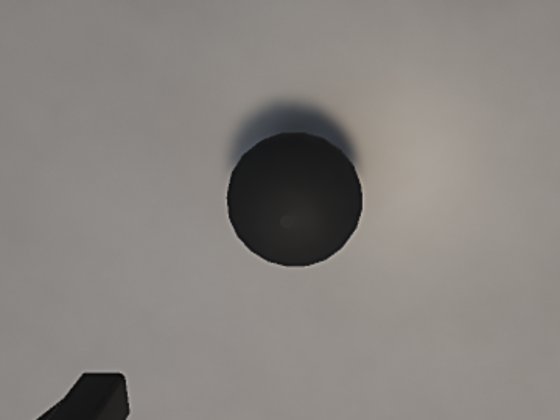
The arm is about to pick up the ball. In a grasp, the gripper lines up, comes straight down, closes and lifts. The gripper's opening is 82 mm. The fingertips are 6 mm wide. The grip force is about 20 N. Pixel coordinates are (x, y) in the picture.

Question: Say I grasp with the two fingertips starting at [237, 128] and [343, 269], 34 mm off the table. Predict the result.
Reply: It's held firmly, and lifts cleanly.
